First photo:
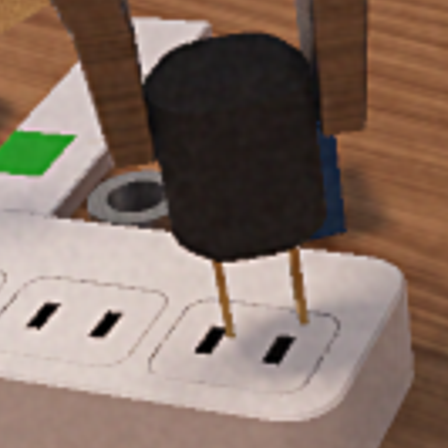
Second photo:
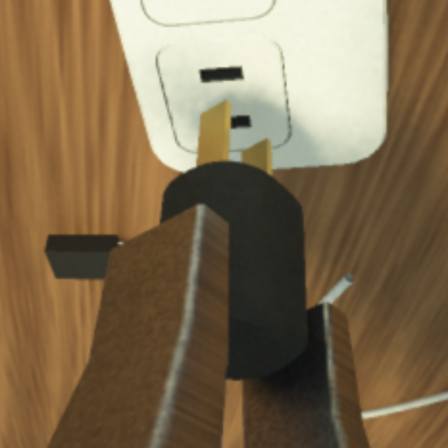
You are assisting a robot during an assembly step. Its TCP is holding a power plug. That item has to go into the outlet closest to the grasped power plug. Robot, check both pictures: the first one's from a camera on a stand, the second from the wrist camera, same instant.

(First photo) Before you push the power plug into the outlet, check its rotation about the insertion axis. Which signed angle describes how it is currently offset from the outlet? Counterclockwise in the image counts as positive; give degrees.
+31°

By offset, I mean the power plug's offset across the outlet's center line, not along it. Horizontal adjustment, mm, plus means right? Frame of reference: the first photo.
-4.2 mm
